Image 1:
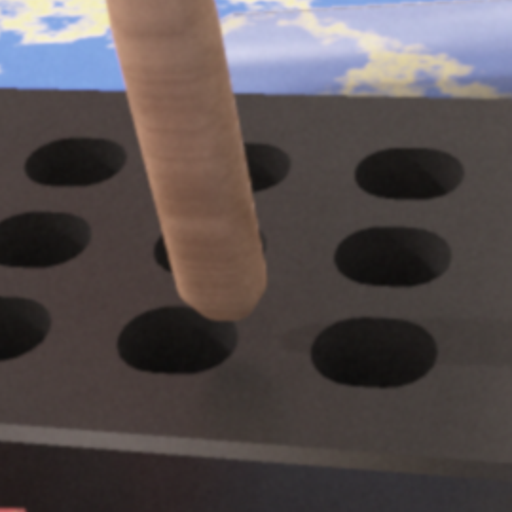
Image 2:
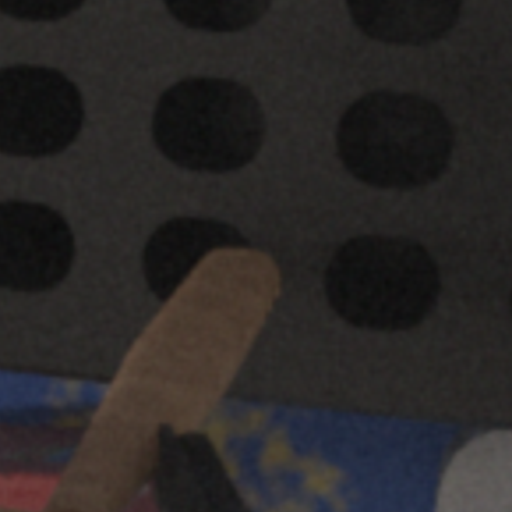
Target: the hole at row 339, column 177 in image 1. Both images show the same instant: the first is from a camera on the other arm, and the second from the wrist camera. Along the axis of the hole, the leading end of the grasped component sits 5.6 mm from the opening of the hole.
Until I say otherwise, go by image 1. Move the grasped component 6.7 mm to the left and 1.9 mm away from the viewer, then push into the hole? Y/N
No. Tilt the grasped component's back end 3° to the right and 6° away from the viewer, pivoting on its leading end. Then make that move, and slide it straight in.
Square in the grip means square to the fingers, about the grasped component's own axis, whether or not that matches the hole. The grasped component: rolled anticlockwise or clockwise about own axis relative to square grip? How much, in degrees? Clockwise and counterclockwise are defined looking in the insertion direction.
anticlockwise, 2°
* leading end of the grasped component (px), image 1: (227,305)
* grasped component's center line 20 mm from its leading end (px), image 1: (199,182)
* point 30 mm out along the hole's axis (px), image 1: (139,135)
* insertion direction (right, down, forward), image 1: [0.10, 0.73, 0.68]
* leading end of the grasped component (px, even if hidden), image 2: (244,272)
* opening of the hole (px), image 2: (198,264)
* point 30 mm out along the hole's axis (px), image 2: (152,296)
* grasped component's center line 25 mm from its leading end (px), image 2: (208,325)
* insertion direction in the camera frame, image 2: [0.36, -0.08, 0.93]
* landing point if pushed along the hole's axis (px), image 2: (250,266)
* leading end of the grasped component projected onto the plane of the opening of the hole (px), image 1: (232,340)
